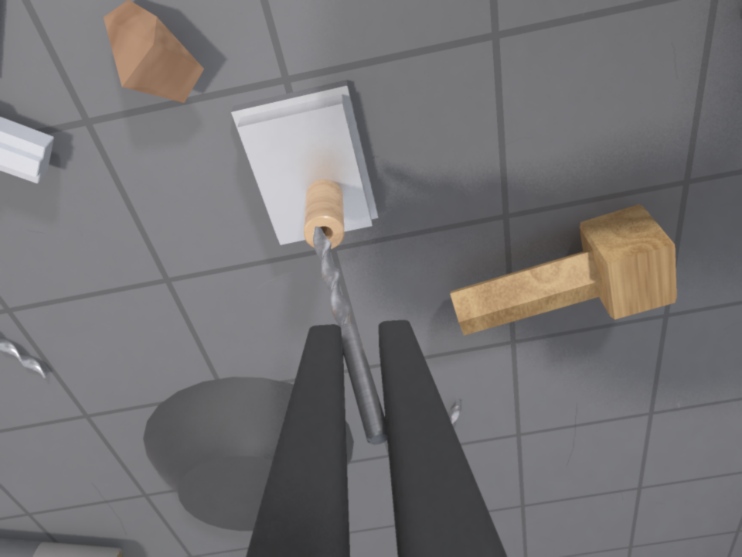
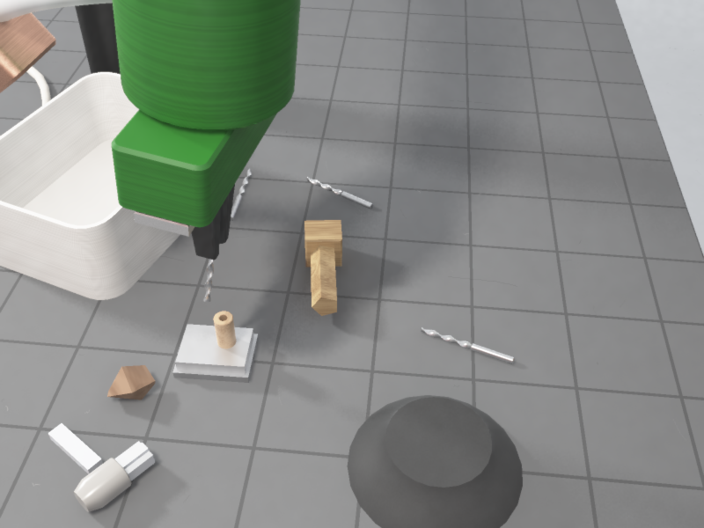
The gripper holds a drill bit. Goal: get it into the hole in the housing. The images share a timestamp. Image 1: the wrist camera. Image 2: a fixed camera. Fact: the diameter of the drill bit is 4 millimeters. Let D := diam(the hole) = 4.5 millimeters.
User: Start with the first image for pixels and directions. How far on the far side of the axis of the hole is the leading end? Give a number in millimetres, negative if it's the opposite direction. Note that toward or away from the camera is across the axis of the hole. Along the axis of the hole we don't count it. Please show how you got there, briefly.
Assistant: The first image: leading end at (319, 232), hole at (324, 234)
The second image: leading end at (206, 300), hole at (223, 317)
Let g be the gap along the axis, d the offset away from the first image's camera, and s the offset to the right in the first image
s ≈ -1.2 mm
In the first image it looks -0.4 mm out along the axis: 0.55 g + 0.84 d + 0.01 s = -0.4
In the second image it looks 10.1 mm out along the axis: 0.69 g - 0.39 d + 0.61 s = 10.1
Solving: g = 11.3 mm, d = -7.8 mm
So: -7.8
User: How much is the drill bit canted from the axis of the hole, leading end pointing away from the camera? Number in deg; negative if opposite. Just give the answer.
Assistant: -7
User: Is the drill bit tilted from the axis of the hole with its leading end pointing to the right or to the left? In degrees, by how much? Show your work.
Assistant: Leading end at (319, 232)
50 mm back along its center line: (371, 413)
If it were straight, that would be at (315, 397)
The difference has a component of 57.7 px to the right
At about 5.91 px/mm, that's 57.7 / 5.91 = 9.8 mm
Its rear end leans asin(9.8 / 50) = 11° that way, so its leading end points to the left
So: Left, 11°
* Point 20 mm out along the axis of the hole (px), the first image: (323, 282)
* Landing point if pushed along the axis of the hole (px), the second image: (209, 315)
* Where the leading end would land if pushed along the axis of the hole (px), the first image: (319, 207)
